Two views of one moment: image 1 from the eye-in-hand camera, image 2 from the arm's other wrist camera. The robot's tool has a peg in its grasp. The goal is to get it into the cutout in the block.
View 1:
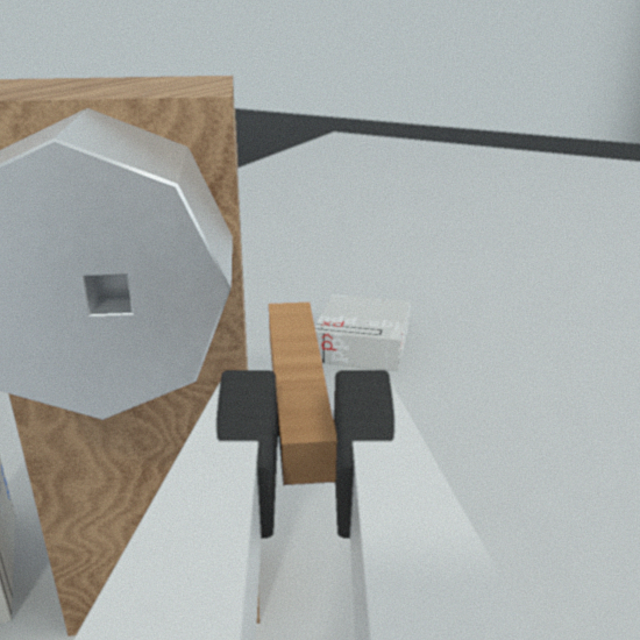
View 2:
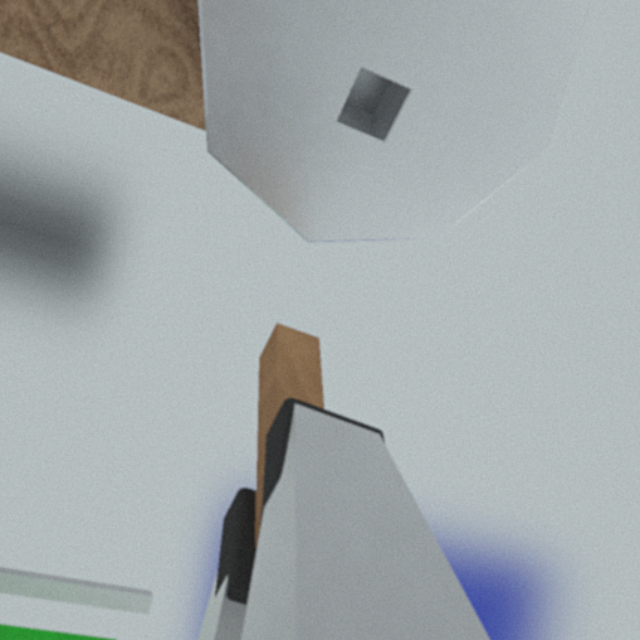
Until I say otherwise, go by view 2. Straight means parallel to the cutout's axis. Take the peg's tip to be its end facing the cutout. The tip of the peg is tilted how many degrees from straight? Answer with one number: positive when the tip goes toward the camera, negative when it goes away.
-3°
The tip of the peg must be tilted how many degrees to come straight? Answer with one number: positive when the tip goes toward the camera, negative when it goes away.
+3°
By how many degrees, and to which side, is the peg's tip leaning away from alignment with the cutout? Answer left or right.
4 degrees, right
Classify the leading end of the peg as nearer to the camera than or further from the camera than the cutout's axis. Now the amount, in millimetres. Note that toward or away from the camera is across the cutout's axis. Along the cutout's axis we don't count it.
30 mm further
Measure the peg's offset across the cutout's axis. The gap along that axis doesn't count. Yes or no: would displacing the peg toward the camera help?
Yes
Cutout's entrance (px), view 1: (108, 295)
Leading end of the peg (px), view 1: (289, 320)
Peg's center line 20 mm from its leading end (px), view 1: (297, 375)
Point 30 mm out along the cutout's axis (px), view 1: (82, 357)
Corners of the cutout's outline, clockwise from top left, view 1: (83, 276), (126, 274), (131, 313), (90, 315)
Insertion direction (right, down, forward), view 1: [-0.08, -0.50, 0.86]
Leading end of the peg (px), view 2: (288, 347)
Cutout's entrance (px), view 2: (373, 106)
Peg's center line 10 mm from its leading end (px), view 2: (289, 382)
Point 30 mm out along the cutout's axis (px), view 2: (410, 195)
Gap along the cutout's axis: 17 mm
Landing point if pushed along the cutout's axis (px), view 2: (280, 293)
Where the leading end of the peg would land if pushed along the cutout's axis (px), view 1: (284, 289)
